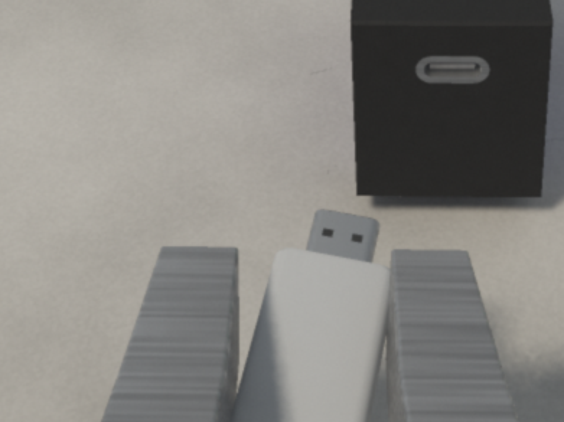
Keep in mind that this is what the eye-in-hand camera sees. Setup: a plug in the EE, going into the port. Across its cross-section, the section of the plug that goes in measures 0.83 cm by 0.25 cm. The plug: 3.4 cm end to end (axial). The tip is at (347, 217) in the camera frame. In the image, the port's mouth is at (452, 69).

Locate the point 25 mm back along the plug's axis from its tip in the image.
(302, 411)

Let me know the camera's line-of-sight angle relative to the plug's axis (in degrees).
58.1°

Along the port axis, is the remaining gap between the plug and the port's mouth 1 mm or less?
no

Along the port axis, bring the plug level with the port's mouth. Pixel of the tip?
(357, 48)

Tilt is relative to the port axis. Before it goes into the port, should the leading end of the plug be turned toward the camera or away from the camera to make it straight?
away

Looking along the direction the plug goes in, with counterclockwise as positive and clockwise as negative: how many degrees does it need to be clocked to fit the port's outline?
3.8°

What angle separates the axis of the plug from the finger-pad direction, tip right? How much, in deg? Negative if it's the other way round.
+11.6

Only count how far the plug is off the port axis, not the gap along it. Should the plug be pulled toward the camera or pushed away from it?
pushed

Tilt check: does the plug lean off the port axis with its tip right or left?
right
